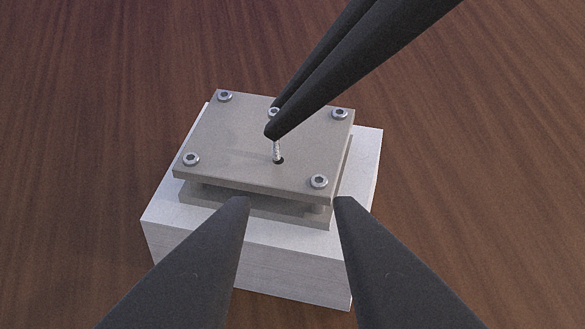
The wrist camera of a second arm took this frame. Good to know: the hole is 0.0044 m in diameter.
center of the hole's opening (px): (278, 160)
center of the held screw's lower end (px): (276, 158)
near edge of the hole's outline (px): (278, 164)
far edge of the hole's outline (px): (277, 156)
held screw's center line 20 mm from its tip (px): (274, 116)
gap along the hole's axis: 1 mm
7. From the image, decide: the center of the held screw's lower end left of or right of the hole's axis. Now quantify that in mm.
left, 1 mm
